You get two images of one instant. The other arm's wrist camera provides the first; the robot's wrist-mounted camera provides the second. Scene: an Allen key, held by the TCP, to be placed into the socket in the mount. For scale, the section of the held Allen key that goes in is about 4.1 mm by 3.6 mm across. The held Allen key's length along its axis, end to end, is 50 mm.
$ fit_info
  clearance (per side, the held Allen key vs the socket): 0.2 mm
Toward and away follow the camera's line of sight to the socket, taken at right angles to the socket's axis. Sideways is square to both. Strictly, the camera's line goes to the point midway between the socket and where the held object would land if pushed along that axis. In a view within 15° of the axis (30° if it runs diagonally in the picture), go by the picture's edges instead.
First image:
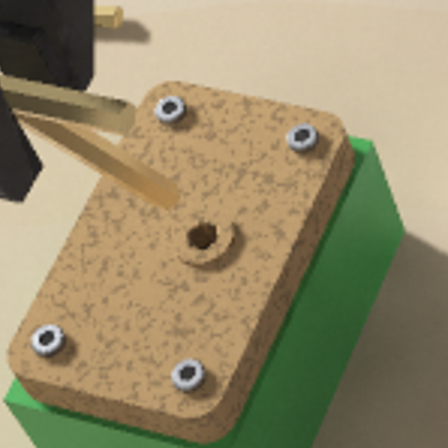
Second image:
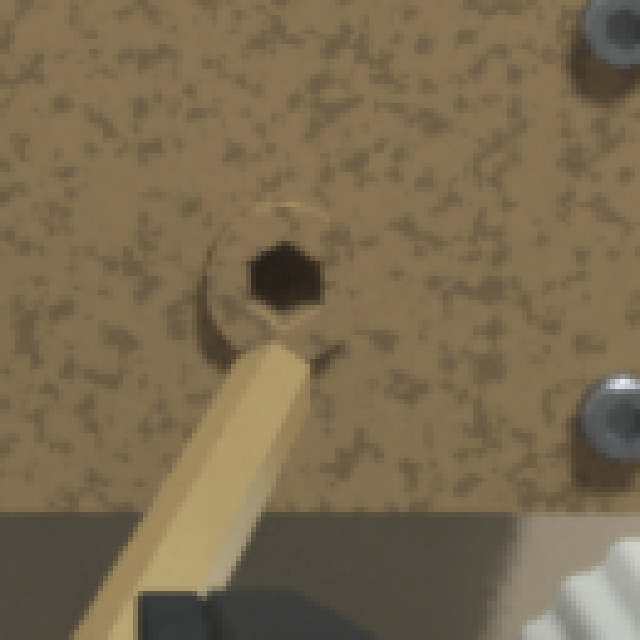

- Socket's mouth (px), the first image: [202, 236]
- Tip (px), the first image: [167, 196]
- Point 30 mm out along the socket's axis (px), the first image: [142, 113]
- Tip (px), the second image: [275, 381]
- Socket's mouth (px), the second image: [284, 285]
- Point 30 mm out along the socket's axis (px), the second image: [390, 514]
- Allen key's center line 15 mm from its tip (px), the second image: [212, 498]
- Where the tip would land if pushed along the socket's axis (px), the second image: [237, 287]
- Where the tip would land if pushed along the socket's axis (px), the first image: [195, 252]
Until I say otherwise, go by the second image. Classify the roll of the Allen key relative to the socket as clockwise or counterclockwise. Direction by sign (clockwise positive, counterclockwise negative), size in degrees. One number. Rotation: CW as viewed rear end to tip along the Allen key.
0
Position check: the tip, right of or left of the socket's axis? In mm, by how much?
2.4 mm left
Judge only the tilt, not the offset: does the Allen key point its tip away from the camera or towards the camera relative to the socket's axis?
Away
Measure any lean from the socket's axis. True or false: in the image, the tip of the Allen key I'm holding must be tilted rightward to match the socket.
False
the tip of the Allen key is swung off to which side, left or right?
right
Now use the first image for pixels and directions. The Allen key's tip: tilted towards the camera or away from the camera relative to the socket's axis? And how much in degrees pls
13° away
